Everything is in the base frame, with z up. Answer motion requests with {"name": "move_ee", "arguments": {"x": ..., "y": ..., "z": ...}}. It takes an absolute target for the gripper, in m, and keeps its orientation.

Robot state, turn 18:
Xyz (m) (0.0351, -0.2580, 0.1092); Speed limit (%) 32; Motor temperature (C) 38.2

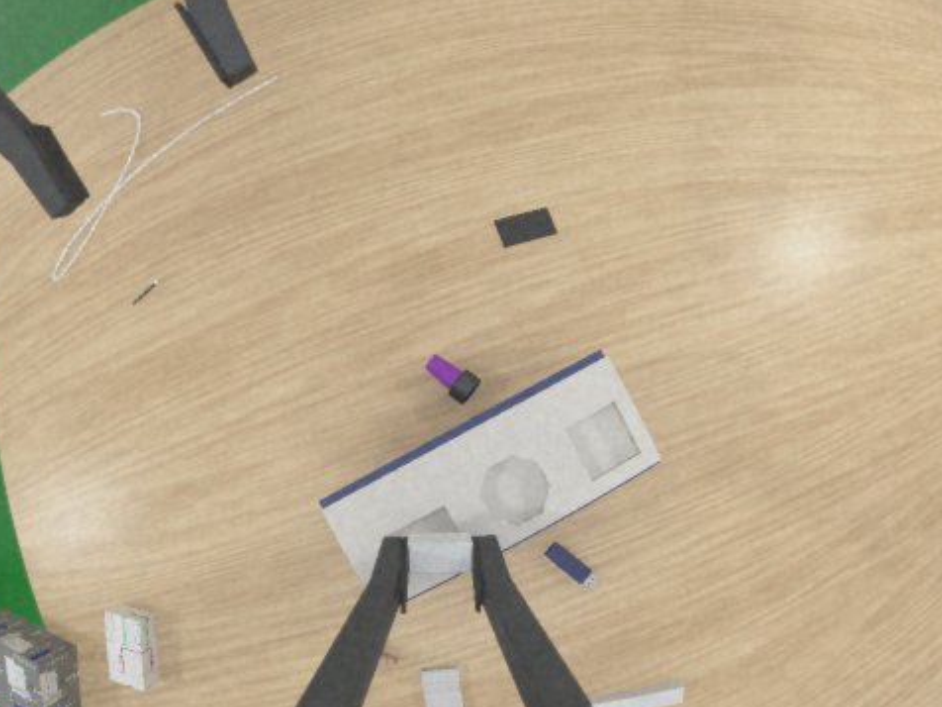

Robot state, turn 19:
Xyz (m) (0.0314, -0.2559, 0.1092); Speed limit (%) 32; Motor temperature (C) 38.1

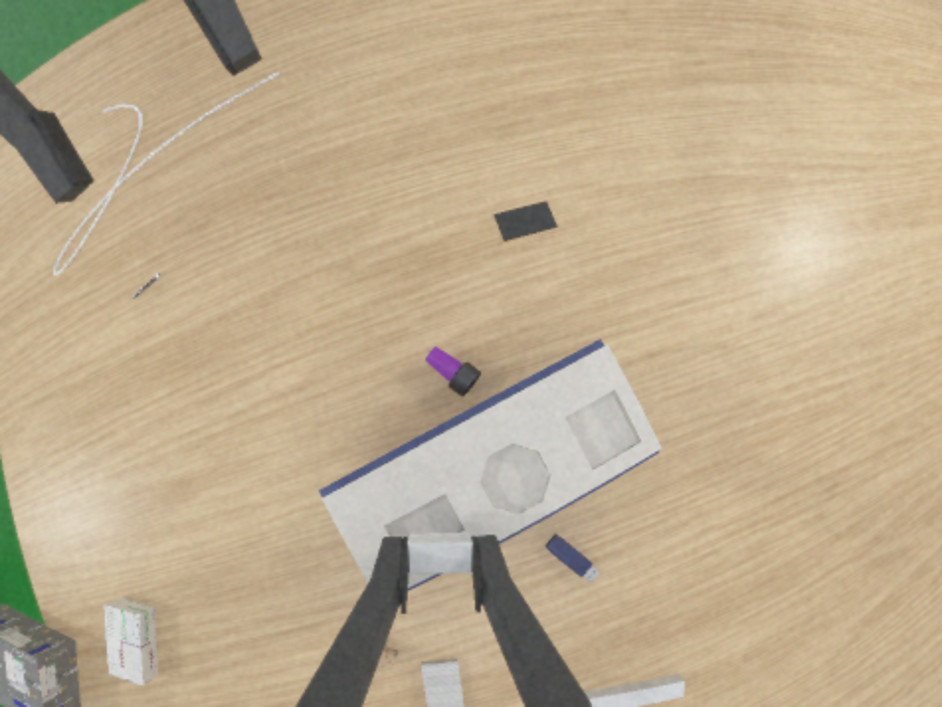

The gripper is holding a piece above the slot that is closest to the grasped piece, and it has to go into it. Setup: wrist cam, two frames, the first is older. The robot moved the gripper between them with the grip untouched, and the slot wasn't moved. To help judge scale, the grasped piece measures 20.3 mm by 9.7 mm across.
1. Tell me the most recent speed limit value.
32%
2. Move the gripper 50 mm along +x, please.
{"name": "move_ee", "arguments": {"x": 0.0814, "y": -0.2559, "z": 0.1092}}
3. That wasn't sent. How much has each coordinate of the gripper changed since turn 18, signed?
(-0.0037, 0.0021, 0.0000)
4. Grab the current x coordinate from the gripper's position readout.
0.0314
